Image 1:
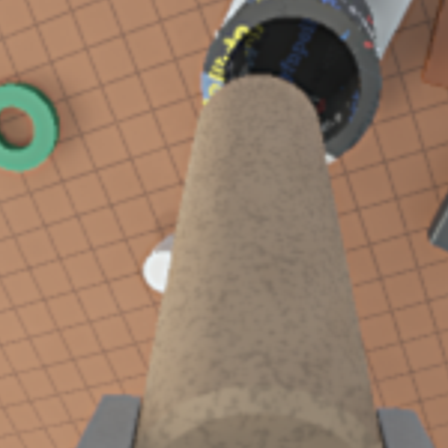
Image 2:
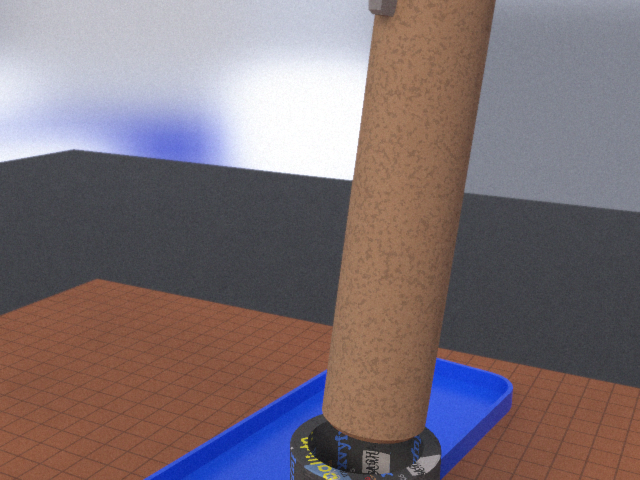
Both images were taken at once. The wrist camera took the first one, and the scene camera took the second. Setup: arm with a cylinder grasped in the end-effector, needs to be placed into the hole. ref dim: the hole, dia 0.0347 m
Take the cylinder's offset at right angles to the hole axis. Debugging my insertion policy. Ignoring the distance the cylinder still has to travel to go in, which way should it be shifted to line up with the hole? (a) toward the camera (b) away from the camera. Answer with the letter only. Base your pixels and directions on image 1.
a
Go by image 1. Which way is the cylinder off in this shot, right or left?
It's off to the left.
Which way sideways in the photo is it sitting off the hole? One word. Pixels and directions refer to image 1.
left
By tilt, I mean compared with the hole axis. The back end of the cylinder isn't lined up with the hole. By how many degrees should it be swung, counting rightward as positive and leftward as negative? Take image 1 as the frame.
-6.4°
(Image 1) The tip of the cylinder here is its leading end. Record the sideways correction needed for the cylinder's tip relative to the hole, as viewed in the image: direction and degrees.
Right, 6.4°
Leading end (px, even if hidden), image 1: (258,132)
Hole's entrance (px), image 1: (291,84)
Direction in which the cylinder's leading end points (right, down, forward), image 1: [-0.01, -0.41, 0.91]
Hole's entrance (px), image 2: (365,442)
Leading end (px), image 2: (372,422)
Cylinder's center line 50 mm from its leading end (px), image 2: (398,249)
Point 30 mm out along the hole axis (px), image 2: (368,349)
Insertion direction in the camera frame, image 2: [-0.02, 0.97, 0.26]
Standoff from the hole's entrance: 12.7 mm
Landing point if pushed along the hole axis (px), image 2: (371,462)
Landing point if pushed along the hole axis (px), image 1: (263,117)
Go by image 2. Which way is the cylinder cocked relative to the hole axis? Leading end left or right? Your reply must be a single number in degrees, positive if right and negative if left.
-5.9
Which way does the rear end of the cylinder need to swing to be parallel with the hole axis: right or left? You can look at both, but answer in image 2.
Left
